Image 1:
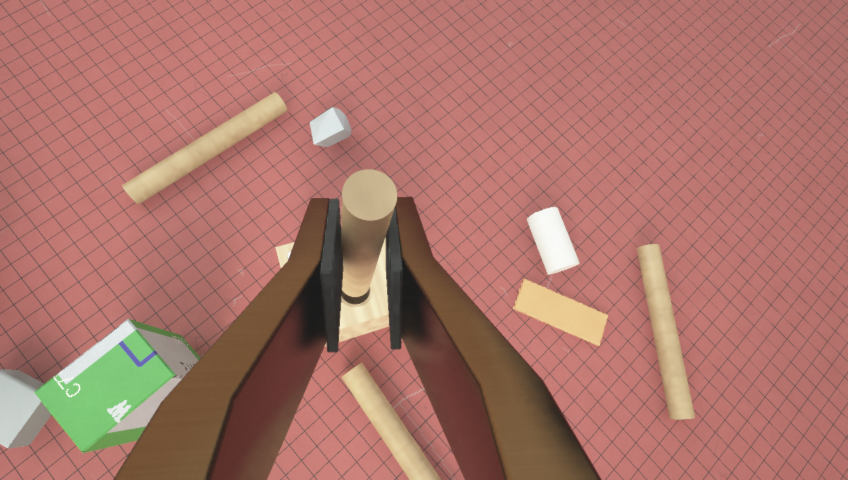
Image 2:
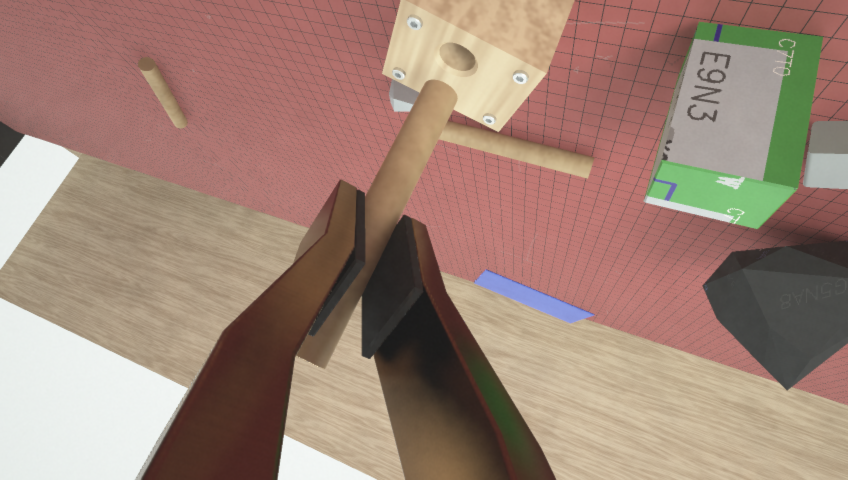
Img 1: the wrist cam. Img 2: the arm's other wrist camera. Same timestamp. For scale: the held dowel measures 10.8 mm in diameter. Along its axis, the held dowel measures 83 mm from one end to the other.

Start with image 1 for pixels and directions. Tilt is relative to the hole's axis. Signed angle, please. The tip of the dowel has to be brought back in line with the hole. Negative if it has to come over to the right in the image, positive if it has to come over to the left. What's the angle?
-2°
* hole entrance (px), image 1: (355, 288)
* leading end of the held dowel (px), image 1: (355, 281)
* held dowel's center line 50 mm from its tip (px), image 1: (362, 241)
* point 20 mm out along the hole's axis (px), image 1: (355, 277)
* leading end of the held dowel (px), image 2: (440, 93)
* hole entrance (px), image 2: (455, 60)
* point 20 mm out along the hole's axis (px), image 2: (431, 114)
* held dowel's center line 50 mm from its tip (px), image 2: (365, 241)
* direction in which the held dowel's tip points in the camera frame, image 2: [0.40, -0.86, 0.32]
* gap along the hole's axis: 12.4 mm
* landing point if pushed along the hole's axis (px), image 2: (455, 60)
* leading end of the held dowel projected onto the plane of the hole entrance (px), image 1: (355, 288)
